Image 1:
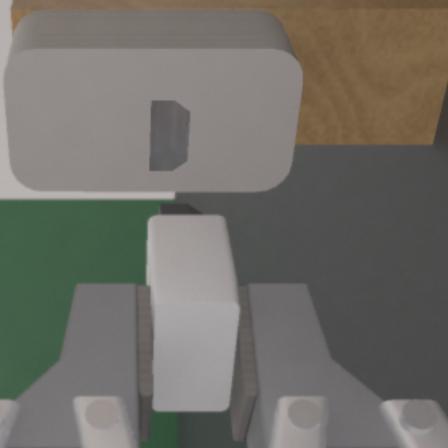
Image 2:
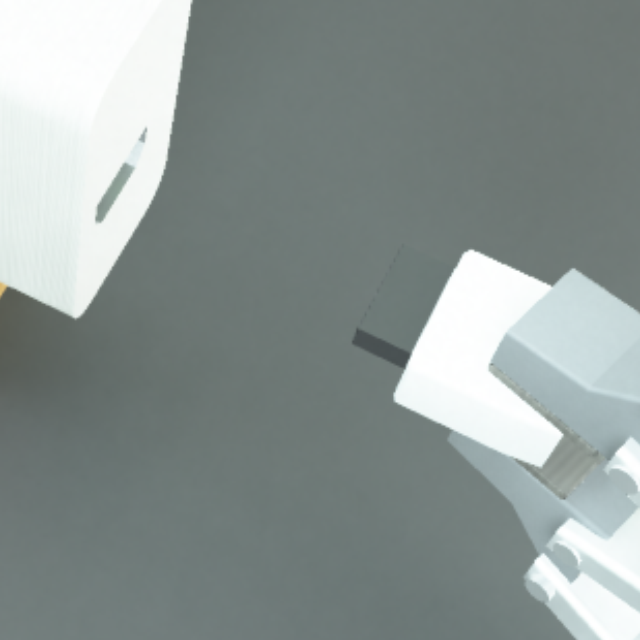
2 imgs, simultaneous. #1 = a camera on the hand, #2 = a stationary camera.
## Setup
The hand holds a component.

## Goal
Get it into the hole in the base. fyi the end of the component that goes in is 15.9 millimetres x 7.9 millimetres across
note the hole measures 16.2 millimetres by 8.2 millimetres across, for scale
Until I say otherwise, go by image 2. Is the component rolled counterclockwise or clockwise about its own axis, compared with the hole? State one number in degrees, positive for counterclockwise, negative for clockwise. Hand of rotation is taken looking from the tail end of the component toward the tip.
0
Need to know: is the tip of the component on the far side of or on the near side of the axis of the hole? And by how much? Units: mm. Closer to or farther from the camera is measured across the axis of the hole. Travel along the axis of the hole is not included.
0 mm
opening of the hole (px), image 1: (169, 136)
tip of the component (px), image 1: (180, 242)
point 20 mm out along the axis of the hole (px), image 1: (174, 183)
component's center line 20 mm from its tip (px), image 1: (188, 311)
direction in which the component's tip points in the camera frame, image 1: [0.00, -0.62, 0.79]
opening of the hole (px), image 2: (120, 180)
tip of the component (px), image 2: (374, 298)
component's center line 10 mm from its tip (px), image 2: (438, 328)
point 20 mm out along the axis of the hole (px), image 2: (242, 236)
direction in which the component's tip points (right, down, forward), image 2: [-0.88, -0.44, 0.17]
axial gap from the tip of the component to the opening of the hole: 41 mm
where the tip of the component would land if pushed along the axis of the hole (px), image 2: (120, 180)
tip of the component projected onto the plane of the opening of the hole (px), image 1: (169, 136)
